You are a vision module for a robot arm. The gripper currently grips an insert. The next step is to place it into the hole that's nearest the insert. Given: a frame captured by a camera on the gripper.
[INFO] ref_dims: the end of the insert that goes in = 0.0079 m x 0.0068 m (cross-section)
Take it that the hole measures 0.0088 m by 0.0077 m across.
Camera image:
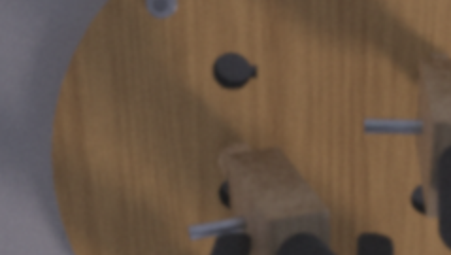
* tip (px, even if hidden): x=233, y=157
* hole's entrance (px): x=236, y=194
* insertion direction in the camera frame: [-0.02, -0.45, 0.89]
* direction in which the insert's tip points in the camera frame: [-0.36, -0.35, 0.86]
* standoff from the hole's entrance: 1 mm
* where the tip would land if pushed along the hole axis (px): x=234, y=154
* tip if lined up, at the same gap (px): x=235, y=197
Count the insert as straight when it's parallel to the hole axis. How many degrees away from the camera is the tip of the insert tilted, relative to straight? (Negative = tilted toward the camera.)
11°
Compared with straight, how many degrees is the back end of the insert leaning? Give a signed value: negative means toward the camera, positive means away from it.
-11°
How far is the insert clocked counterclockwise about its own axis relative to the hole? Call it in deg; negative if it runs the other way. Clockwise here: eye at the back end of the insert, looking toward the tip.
2
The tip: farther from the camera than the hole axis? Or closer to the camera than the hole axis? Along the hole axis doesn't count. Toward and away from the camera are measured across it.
closer
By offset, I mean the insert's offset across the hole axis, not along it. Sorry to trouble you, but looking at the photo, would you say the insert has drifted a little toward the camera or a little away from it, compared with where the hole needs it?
toward
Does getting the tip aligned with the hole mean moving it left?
no
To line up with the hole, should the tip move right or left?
right
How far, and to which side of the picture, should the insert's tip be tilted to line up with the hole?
18° to the right
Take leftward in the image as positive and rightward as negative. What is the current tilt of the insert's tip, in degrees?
18°
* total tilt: 21°
